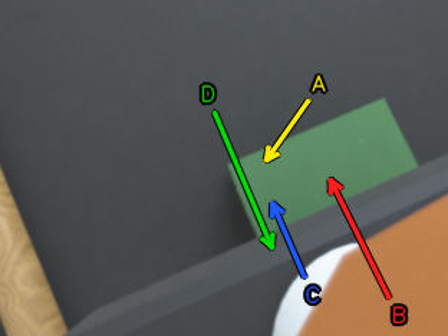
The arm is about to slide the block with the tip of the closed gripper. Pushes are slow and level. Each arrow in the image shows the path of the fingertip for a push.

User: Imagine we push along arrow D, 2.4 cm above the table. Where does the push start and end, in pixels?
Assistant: From [214, 112] to [271, 247]

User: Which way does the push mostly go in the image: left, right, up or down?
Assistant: down

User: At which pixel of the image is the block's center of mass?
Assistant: [317, 174]

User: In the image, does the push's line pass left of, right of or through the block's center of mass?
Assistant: Left of it

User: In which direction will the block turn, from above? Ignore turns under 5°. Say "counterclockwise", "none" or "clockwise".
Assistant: counterclockwise
